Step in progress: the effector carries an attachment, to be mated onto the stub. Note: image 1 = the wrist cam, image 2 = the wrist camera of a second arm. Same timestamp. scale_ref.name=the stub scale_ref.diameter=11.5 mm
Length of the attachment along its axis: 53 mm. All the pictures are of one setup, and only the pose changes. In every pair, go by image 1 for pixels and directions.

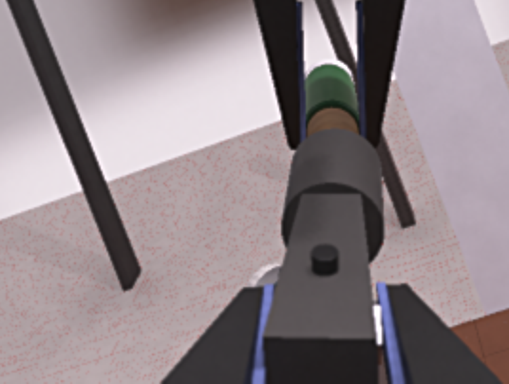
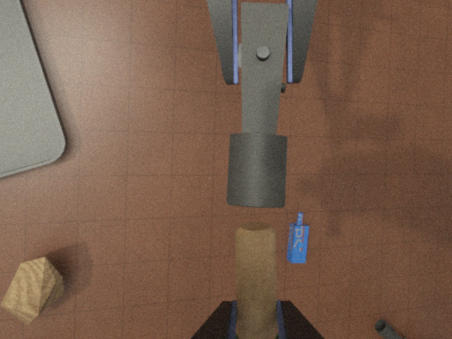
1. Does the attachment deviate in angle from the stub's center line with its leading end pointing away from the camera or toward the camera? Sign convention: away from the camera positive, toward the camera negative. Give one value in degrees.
-9
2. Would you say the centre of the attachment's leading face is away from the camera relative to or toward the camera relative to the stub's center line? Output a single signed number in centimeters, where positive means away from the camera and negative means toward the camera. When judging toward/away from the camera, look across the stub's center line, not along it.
-0.47
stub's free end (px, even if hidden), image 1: (336, 181)

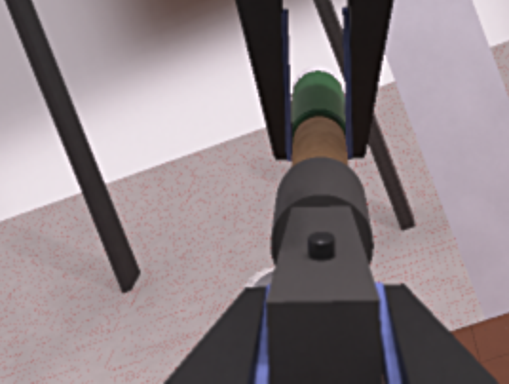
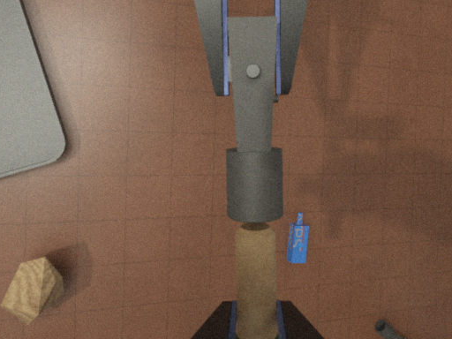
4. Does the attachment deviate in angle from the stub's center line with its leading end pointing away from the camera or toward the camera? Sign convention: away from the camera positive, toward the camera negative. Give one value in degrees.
0
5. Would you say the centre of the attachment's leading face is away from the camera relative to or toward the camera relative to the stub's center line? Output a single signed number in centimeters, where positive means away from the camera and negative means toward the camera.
0.00
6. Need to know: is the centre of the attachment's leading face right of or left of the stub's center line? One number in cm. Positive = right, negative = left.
0.00
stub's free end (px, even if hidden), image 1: (320, 194)

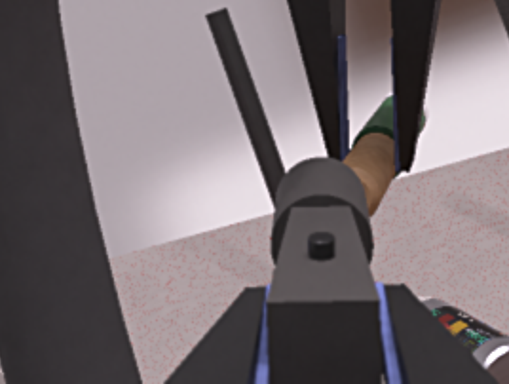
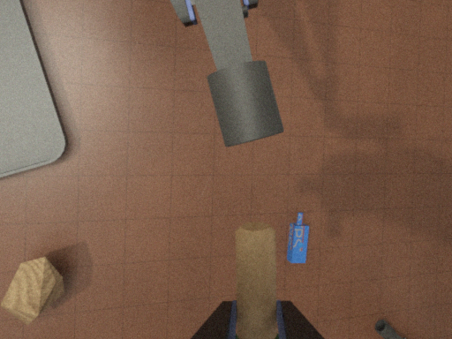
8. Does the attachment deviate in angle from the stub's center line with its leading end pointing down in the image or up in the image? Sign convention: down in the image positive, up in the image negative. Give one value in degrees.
-2
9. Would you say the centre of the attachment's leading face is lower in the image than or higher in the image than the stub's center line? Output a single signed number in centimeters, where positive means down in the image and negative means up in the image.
-0.73
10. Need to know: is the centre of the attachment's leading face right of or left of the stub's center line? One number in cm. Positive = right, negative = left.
-0.04
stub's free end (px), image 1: (351, 197)

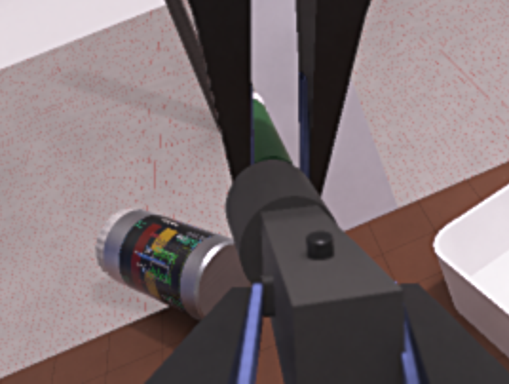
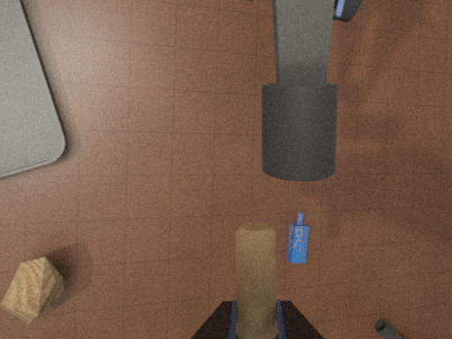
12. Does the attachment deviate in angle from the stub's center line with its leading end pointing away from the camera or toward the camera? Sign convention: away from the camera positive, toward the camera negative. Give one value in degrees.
7
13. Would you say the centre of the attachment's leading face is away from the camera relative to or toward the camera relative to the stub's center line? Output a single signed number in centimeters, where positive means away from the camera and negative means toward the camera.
-2.46
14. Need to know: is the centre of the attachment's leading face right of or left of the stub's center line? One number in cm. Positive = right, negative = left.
-0.18
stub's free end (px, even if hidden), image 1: (300, 256)
